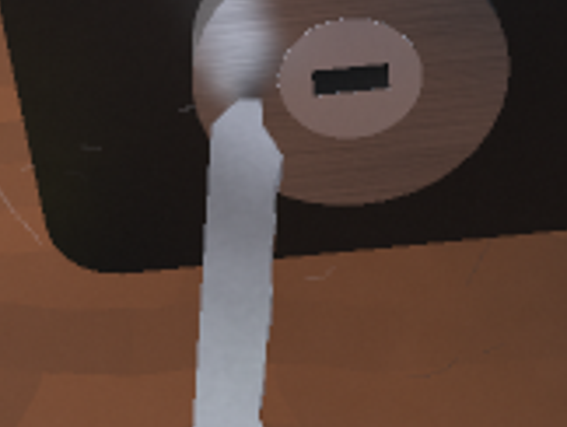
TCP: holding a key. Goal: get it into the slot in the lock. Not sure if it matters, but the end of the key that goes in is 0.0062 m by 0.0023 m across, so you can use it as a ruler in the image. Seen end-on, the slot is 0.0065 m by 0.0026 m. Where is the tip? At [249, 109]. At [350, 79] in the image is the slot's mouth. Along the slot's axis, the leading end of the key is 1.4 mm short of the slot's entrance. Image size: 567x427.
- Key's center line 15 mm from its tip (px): [245, 253]

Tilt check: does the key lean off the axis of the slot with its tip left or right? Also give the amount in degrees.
Right, 4°

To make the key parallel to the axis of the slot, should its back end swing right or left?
Right
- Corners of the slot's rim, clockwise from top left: [311, 70], [387, 62], [389, 88], [313, 95]
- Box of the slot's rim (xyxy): [311, 62, 389, 95]

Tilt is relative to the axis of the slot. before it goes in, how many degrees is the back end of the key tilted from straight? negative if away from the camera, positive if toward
-7°

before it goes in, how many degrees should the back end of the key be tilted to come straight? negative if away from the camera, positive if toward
+7°

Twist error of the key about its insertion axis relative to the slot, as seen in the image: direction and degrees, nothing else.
clockwise 7°

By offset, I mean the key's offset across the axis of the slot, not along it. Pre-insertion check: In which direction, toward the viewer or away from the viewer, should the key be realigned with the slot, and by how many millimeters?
Toward the viewer, 1.0 mm

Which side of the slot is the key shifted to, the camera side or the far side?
The far side, 1.0 mm.
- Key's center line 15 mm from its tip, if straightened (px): [257, 235]
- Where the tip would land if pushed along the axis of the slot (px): [249, 99]
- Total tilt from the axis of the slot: 8°
